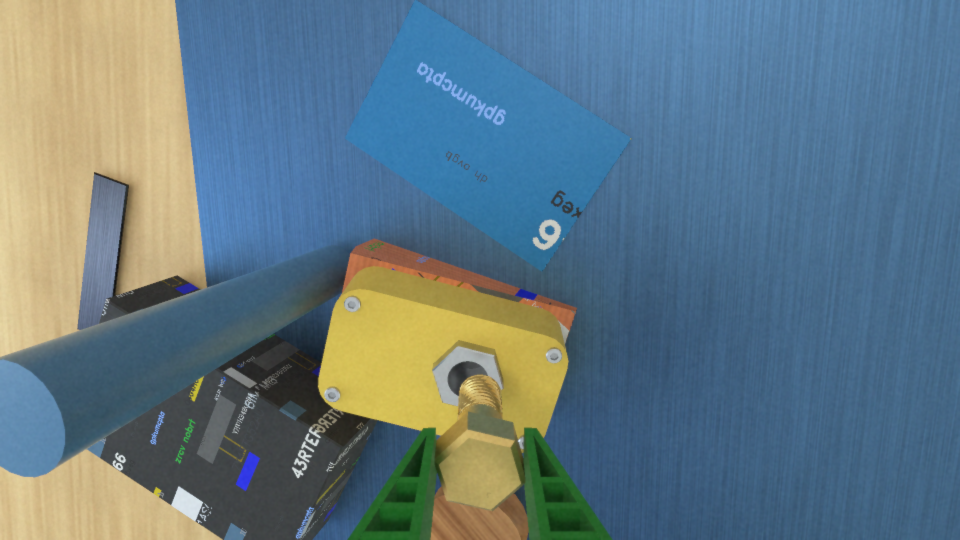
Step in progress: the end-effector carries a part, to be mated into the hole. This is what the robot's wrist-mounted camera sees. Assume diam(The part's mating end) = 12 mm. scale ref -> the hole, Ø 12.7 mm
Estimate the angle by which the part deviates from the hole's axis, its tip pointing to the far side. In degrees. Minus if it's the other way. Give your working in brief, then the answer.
If it were straight, the part would be seen about 28° from end-on
It's seen about 27° from end-on
Its tail end leans 28 - 27 = 1° to the near side, so its tip points to the far side
Answer: 1
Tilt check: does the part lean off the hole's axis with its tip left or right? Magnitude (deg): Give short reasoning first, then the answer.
Tip at (480, 392)
30 mm back along its center line: (480, 450)
If it were straight, that would be at (476, 452)
The difference has a component of 3.3 px right
At about 4.25 px/mm, that's 3.3 / 4.25 = 0.8 mm
Its tail end leans asin(0.8 / 30) = 2° that way, so its tip points left
Answer: left, 2 degrees
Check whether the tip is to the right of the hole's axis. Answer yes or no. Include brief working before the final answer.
Tip at (480, 392), hole at (468, 380)
Gap along the axis ≈ 19.0 mm
Pushed straight in, it lands at (481, 363)
Its miss has a component of 12.5 px right
Scale that way ≈ 3.26 px/mm
Offset = 12.5 / 3.26 = 3.8 mm
Answer: yes
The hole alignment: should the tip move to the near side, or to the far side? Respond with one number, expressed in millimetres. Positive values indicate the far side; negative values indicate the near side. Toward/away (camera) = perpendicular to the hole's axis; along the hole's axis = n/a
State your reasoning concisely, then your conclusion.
Tip at (480, 392), hole at (468, 380)
Gap along the axis ≈ 19.0 mm
Pushed straight in, it lands at (481, 363)
Its miss has a component of 17.4 px to the near side
Scale that way ≈ 2.96 px/mm
Offset = 17.4 / 2.96 = 5.9 mm
Answer: 5.9
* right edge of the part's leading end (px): (500, 394)
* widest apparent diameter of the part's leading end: 41 px
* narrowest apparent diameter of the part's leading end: 37 px
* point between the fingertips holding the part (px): (480, 449)
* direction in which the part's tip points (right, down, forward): [0.00, -0.28, 0.96]
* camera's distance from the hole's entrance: 20.8 cm
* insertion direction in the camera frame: [0.03, -0.29, 0.96]
